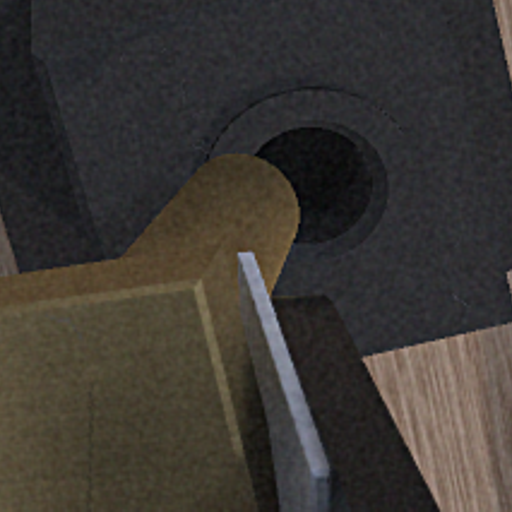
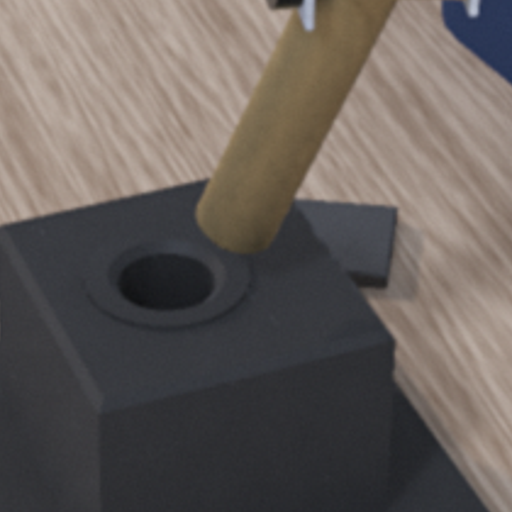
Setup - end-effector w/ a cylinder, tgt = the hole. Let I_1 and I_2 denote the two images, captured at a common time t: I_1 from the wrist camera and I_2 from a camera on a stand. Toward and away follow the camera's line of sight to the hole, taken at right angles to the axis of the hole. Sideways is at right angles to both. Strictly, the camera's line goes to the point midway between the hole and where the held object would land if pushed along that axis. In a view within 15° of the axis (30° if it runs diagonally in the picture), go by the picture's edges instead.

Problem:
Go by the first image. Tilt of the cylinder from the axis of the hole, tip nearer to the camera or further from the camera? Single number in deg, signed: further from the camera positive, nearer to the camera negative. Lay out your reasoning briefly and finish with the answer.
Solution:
Tip at (243, 206)
50 mm back along its center line: (159, 340)
If it were straight, that would be at (337, 466)
The difference has a component of 154.3 px nearer to the camera
At about 10.26 px/mm, that's 154.3 / 10.26 = 15.0 mm
Its rear end leans asin(15.0 / 50) = 17° that way, so its tip points further from the camera
Answer: +17
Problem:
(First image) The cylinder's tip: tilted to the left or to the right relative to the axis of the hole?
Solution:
Right
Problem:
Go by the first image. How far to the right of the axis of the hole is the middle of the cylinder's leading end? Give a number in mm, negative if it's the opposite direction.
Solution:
-8.9
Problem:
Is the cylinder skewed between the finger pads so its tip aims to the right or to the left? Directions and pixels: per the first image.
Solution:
Right
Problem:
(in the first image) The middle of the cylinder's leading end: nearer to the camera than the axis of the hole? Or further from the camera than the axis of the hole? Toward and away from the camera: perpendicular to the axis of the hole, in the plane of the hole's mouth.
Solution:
Nearer
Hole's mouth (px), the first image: (310, 191)
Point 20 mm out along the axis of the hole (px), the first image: (347, 264)
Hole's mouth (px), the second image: (166, 274)
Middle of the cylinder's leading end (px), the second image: (231, 229)
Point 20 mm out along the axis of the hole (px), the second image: (165, 182)
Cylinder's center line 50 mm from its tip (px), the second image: (334, 25)
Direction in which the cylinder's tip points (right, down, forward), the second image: [-0.33, 0.64, 0.69]
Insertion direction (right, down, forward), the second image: [-0.01, 0.80, 0.60]
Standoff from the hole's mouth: 11.4 mm
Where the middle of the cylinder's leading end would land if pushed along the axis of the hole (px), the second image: (231, 282)
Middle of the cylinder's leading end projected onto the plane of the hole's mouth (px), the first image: (229, 168)
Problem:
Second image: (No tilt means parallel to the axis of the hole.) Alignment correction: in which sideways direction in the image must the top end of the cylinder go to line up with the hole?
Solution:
Left
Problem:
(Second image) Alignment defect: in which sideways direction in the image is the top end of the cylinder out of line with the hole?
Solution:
Right
